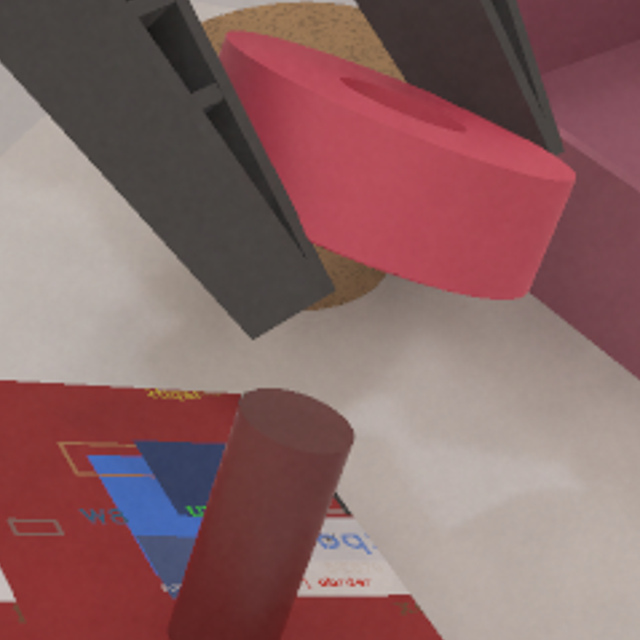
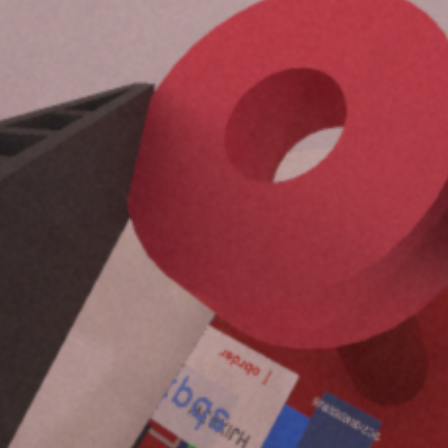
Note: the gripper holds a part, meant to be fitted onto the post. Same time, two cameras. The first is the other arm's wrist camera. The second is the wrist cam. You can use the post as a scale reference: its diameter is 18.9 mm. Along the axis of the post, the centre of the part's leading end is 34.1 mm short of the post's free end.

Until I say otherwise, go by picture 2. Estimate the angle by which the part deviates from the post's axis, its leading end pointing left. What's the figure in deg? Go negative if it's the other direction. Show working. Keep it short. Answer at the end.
Leading end at [327, 179]
10 mm back along its center line: [303, 148]
If it were straight, that would be at [313, 143]
The difference has a component of 11.3 px left
At about 6.61 px/mm, that's 11.3 / 6.61 = 1.7 mm
Its back end leans asin(1.7 / 10) = 10° that way, so its leading end points right
Answer: -10
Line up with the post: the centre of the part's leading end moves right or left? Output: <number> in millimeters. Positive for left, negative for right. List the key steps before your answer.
Leading end at [327, 179], post at [354, 276]
Gap along the axis ≈ 34.1 mm
Pushed straight on, it lands at [363, 276]
Its miss has a component of 8.6 px right
Scale that way ≈ 5.2 px/mm
Offset = 8.6 / 5.2 = 1.7 mm
Answer: 1.7
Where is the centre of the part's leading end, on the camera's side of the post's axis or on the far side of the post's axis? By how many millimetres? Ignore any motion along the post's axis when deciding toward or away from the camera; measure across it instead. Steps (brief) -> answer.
Picture 2: leading end at [327, 179], post at [354, 276]
Picture 1: leading end at [359, 222], post at [297, 420]
Let g be the gap along the axis, d the offset away from picture 2's camera, and s the offset to the right in picture 2
s ≈ 1.6 mm
In picture 2 it looks 15.2 mm out along the axis: 0.46 g + 0.89 d - 0.01 s = 15.2
In picture 1 it looks 29.7 mm out along the axis: 0.89 g - 0.07 d - 0.45 s = 29.7
Solving: g = 34.1 mm, d = -0.5 mm
Answer: Camera's side, 0.5 mm
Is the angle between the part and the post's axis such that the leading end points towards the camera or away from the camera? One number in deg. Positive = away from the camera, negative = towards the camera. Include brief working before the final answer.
Leading end at [327, 179]
10 mm back along its center line: [303, 148]
If it were straight, that would be at [313, 143]
The difference has a component of 0.0 px away from the camera
At about 5.3 px/mm, that's 0.0 / 5.3 = 0.0 mm
Its back end leans asin(0.0 / 10) = 0° that way
Answer: 0
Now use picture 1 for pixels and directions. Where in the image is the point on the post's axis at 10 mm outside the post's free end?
[316, 364]
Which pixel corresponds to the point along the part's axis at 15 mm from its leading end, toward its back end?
[397, 122]
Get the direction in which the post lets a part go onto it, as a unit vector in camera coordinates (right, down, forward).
[-0.32, 0.76, 0.56]
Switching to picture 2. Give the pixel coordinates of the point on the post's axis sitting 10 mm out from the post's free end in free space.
[344, 251]
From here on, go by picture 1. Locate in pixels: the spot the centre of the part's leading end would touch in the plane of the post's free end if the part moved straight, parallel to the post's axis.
[291, 422]
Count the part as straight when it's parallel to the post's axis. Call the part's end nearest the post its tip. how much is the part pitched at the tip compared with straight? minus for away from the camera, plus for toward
+10°
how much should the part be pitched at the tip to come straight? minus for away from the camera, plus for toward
-10°
